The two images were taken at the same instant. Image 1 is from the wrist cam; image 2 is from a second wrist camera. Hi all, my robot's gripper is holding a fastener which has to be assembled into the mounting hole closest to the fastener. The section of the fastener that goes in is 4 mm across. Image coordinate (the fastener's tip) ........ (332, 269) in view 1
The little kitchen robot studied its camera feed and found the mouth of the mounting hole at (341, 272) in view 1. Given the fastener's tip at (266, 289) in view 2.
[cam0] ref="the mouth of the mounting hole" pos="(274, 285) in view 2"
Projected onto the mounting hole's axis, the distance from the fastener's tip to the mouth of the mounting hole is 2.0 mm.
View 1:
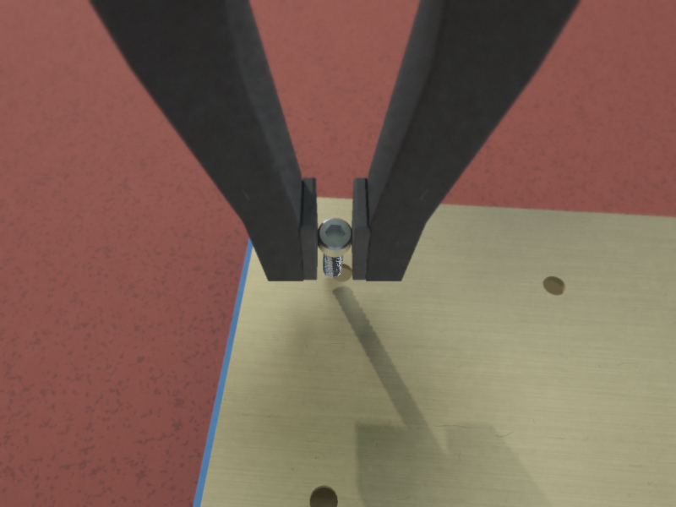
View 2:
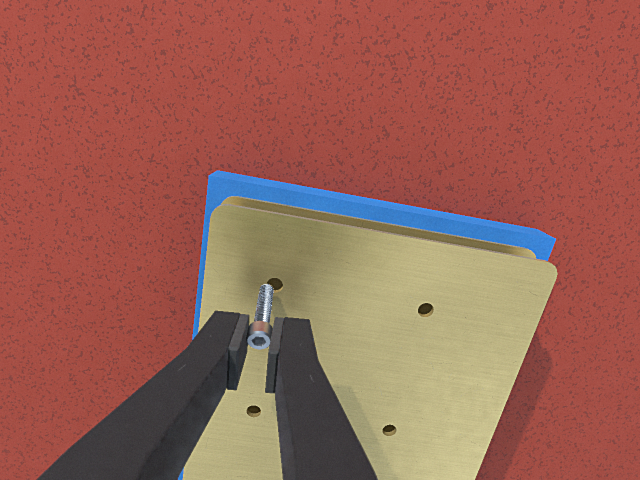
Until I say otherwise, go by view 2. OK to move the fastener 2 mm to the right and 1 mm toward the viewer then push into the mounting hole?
Not yet. Swing the fastener's back end 4° to the left and 14° toward the viewer, pivoting on its tip. Then make that move, and push it straight in.
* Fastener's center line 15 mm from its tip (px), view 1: (334, 242)
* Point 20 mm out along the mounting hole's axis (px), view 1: (342, 212)
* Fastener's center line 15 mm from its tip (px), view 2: (260, 328)
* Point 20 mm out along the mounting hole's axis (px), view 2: (266, 321)
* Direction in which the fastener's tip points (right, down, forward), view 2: [-0.02, -0.53, 0.84]
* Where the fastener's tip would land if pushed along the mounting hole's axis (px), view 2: (267, 286)
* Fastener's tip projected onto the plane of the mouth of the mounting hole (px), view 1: (332, 274)
